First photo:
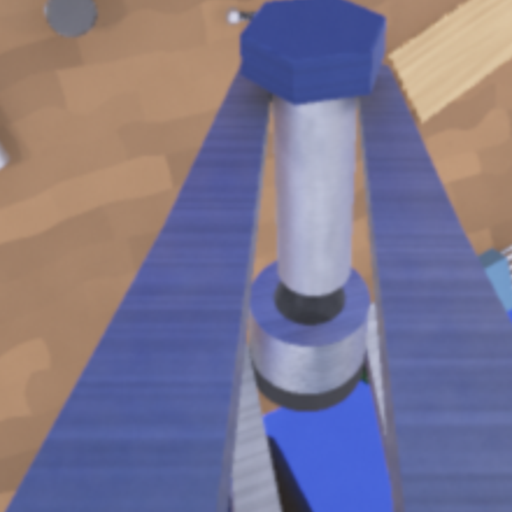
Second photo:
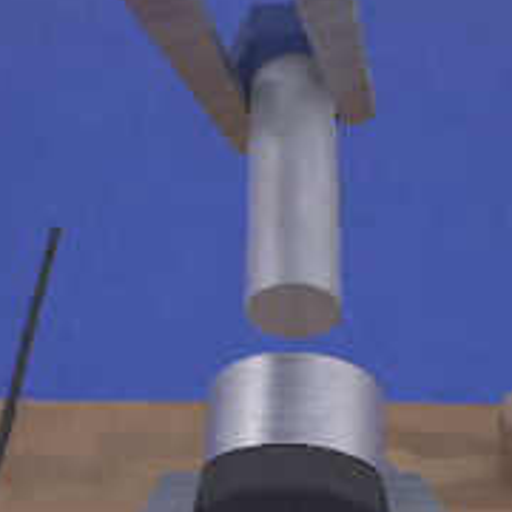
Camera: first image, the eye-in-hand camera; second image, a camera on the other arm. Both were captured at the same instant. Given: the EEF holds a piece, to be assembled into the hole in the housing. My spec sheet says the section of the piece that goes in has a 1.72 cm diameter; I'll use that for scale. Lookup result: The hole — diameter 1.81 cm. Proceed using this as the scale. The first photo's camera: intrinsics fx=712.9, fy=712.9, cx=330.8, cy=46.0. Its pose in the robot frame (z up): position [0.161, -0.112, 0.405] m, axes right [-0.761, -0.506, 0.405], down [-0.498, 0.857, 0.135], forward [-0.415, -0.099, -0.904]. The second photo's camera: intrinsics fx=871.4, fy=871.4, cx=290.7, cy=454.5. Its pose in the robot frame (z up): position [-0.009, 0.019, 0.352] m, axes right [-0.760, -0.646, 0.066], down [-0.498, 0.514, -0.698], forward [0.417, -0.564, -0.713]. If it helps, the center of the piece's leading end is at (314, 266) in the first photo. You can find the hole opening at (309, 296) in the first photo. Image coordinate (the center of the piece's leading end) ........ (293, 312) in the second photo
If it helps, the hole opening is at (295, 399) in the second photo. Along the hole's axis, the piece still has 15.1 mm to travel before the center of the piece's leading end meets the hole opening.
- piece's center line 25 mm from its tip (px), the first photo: (314, 184)
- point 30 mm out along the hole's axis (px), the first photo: (314, 202)
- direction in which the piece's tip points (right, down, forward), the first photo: [-0.01, 0.87, 0.49]
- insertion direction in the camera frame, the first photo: [-0.05, 0.89, 0.46]
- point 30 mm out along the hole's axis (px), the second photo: (302, 262)
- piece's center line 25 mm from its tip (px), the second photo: (293, 202)
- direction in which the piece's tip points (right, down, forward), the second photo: [0.00, 0.91, -0.42]
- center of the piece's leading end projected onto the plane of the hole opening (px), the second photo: (289, 385)
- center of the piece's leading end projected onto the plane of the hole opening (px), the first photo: (312, 312)

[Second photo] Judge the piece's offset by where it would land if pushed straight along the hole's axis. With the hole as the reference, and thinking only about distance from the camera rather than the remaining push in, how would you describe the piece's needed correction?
Further from the camera

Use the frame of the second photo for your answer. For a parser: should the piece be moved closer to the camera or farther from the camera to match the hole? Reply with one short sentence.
It should be moved farther from the camera.

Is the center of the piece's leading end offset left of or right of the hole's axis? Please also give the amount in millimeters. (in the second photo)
1 mm left

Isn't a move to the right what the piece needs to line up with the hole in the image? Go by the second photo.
Yes
